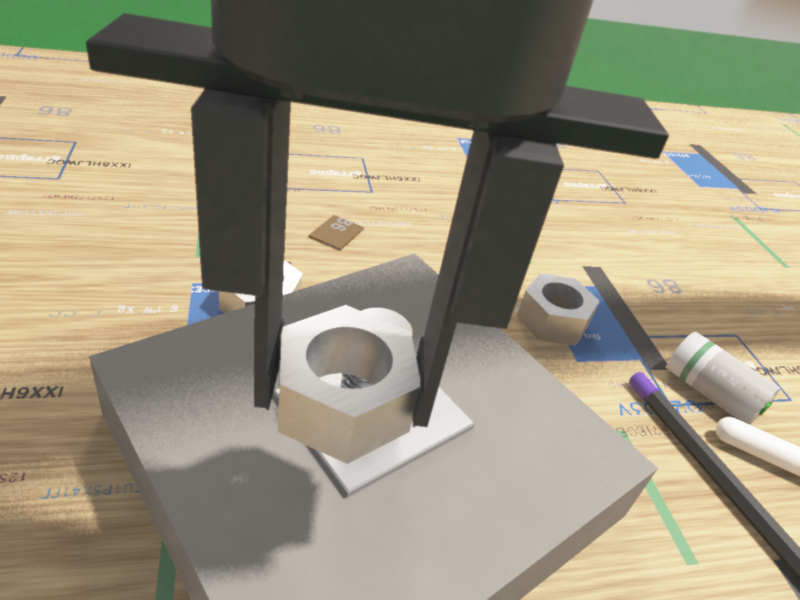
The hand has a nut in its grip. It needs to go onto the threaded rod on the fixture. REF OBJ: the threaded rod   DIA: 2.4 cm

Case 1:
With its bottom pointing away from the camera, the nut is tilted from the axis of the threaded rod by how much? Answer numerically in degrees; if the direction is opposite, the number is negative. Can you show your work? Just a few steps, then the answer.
Bottom at [343, 403]
20 mm back along its center line: [349, 357]
If it were straight, that would be at [349, 357]
The difference has a component of 0.0 px away from the camera
At about 2.49 px/mm, that's 0.0 / 2.49 = 0.0 mm
Its top leans asin(0.0 / 20) = 0° that way
Answer: 0
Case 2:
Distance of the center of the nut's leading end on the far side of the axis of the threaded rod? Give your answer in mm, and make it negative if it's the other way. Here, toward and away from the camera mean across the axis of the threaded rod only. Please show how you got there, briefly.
Bottom at [343, 403], threaded rod at [381, 327]
Gap along the axis ≈ 2.6 mm
Pushed straight on, it lands at [342, 408]
Its miss has a component of 85.8 px towards the camera
Scale that way ≈ 2.15 px/mm
Offset = 85.8 / 2.15 = 39.9 mm
Answer: -39.9
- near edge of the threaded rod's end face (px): [378, 348]
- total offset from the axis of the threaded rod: 40.7 mm
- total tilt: 0°
